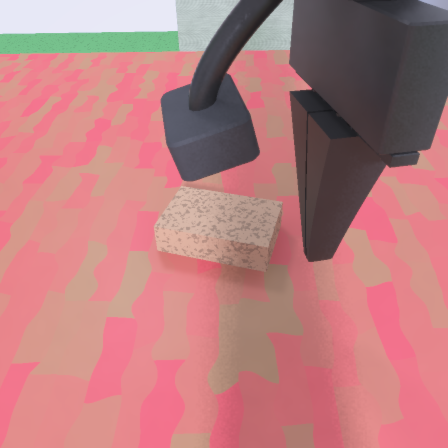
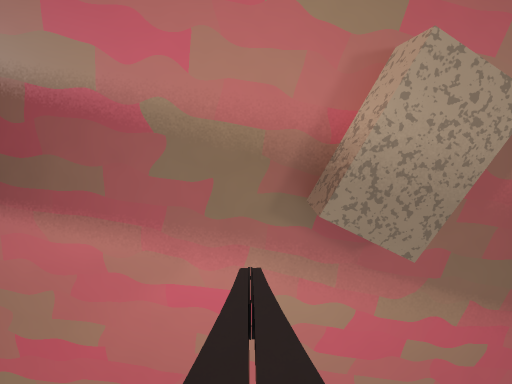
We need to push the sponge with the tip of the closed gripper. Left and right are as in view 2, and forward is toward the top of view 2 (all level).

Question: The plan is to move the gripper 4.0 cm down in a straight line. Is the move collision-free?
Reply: Yes.
